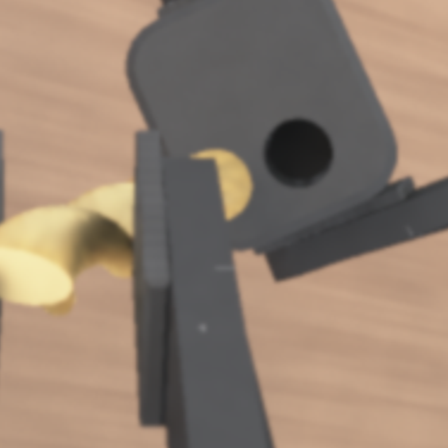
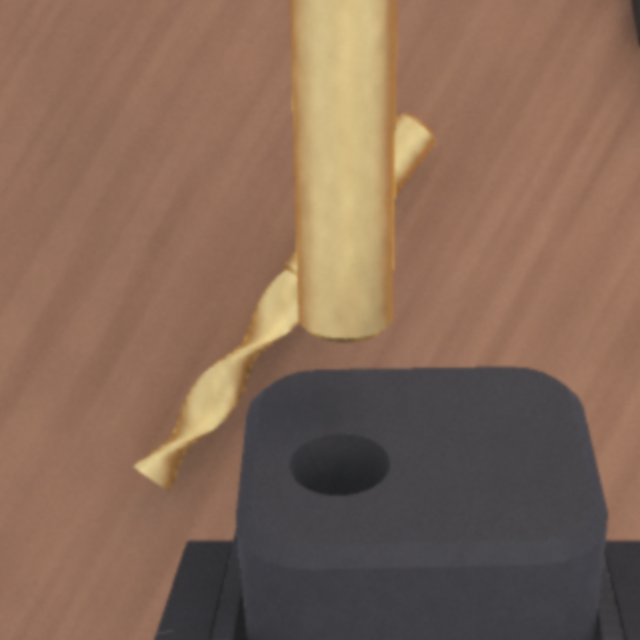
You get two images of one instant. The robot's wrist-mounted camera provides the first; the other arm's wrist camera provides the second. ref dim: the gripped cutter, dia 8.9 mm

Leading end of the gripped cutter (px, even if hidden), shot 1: (217, 184)
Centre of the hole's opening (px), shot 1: (298, 153)
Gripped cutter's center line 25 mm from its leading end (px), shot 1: (177, 203)
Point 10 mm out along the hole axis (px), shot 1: (296, 156)
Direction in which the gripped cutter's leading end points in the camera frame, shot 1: [0.25, 0.00, 0.97]
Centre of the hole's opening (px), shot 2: (340, 463)
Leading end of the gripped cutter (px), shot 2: (345, 325)
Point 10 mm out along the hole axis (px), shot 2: (336, 374)
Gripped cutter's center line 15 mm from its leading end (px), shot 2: (344, 173)
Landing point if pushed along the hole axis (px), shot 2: (347, 396)
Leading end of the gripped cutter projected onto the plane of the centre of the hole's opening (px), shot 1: (221, 181)
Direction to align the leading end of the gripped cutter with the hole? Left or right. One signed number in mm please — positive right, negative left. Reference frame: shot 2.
-1.0
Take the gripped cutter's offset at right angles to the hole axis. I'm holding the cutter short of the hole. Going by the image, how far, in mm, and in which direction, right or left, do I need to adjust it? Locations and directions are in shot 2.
1.0 mm, left
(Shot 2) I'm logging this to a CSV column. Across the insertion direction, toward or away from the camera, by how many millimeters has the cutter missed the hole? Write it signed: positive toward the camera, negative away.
-10.7
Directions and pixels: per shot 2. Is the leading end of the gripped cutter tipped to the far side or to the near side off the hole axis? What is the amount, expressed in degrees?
7° to the near side
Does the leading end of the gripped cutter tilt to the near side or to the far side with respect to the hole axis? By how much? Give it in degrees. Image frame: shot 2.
7° to the near side
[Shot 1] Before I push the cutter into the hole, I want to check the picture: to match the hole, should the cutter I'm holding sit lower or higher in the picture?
higher
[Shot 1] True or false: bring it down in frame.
False
